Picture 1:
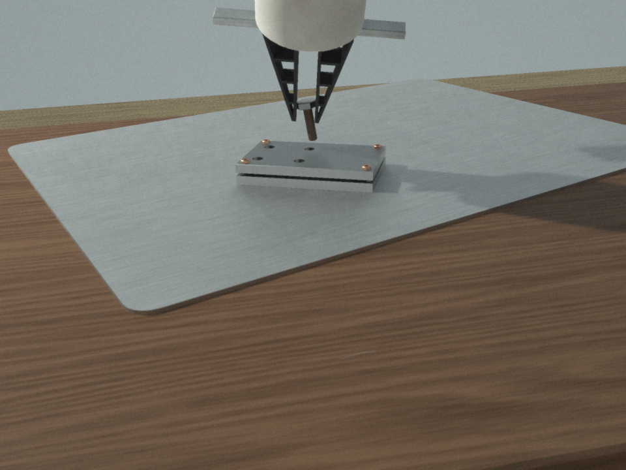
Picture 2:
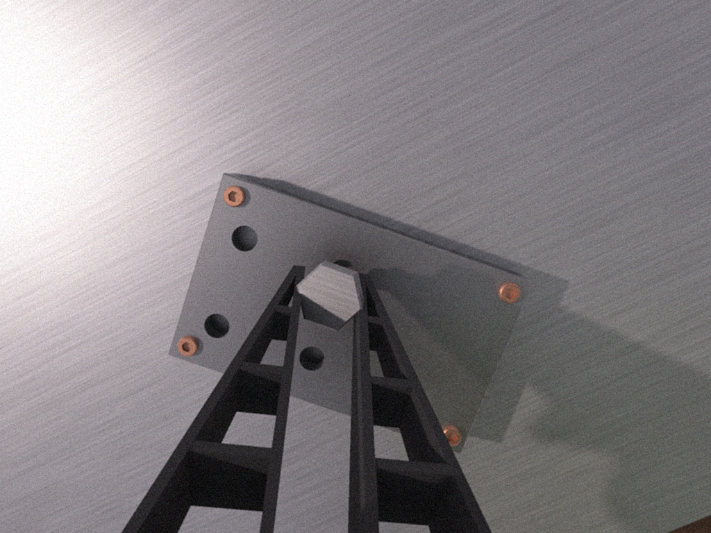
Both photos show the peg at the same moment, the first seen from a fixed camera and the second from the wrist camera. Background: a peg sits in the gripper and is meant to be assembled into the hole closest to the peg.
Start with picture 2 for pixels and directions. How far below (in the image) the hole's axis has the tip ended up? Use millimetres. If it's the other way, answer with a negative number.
0.5
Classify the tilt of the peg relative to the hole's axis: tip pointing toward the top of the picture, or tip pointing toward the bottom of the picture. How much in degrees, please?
1.4° down
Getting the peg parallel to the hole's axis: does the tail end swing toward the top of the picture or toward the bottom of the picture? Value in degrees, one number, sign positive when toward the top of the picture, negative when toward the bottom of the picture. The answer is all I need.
-1.4
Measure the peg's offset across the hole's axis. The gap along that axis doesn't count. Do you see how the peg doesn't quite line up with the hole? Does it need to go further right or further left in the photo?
It needs to go further left.
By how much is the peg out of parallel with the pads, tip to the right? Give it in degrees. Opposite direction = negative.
14.0
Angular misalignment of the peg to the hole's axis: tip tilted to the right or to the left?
Right
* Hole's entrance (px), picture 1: (309, 148)
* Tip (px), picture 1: (313, 140)
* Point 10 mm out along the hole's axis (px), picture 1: (309, 136)
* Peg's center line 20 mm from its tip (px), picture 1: (308, 114)
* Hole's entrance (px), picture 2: (342, 272)
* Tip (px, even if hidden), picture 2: (351, 278)
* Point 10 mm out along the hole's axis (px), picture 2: (340, 278)
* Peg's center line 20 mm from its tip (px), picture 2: (337, 290)
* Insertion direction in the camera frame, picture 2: [0.03, -0.16, 0.99]
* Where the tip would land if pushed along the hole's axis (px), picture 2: (351, 274)
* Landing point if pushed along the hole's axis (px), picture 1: (313, 148)
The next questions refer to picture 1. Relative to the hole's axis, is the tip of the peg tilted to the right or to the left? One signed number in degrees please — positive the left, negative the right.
-8.5
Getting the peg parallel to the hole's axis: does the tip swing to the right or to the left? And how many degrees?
8.5° left
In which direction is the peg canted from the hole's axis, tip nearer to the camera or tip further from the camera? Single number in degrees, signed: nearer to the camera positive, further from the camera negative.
0.7
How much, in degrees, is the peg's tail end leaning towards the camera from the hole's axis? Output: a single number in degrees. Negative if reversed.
-0.7
